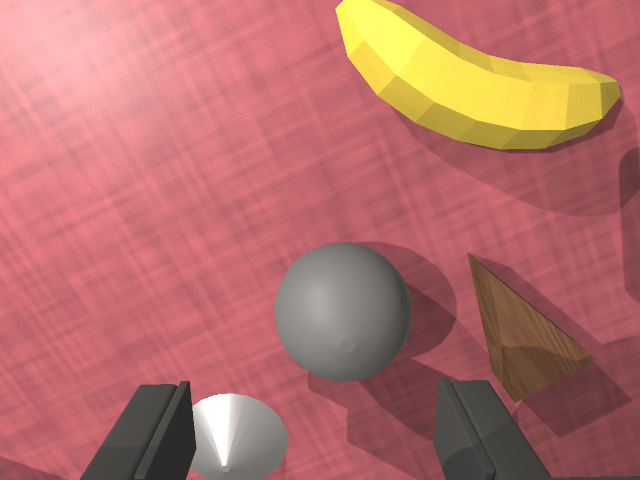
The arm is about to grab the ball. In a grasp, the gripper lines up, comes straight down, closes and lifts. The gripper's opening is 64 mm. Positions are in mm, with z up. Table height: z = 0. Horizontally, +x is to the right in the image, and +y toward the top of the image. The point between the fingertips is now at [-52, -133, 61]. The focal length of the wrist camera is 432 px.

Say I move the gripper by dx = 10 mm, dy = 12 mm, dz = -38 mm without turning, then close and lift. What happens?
It's held firmly, and lifts cleanly.

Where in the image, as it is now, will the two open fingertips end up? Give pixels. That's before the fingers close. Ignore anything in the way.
[249, 310] and [437, 308]

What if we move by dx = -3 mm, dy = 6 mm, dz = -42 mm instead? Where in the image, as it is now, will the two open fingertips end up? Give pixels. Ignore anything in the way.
[216, 319] and [397, 317]

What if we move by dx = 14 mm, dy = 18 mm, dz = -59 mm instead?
[267, 272] and [434, 270]

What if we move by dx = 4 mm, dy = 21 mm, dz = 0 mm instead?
[201, 344] and [456, 341]

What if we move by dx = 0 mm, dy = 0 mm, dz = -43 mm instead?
[225, 335] and [403, 333]

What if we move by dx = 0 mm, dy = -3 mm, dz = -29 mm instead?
[217, 363] and [411, 361]
